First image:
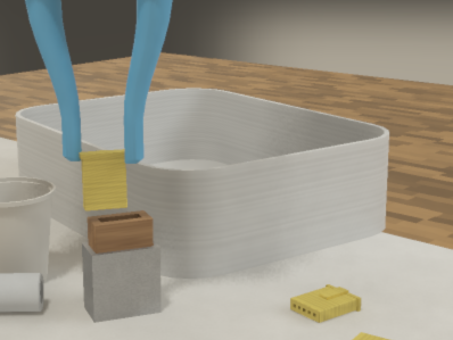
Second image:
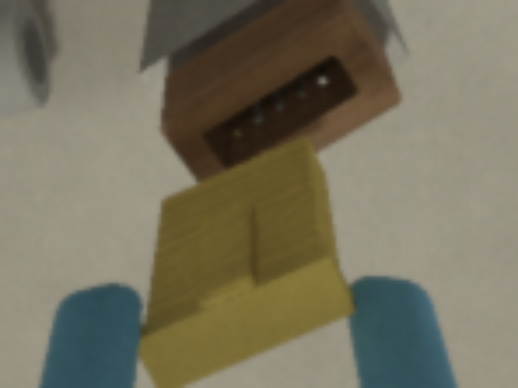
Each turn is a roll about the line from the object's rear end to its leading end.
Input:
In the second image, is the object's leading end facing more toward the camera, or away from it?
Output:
Away
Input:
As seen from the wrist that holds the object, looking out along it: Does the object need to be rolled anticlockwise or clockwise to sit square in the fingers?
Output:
Clockwise
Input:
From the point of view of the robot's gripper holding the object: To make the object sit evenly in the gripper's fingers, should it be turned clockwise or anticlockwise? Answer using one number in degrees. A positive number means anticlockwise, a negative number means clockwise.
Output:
-25
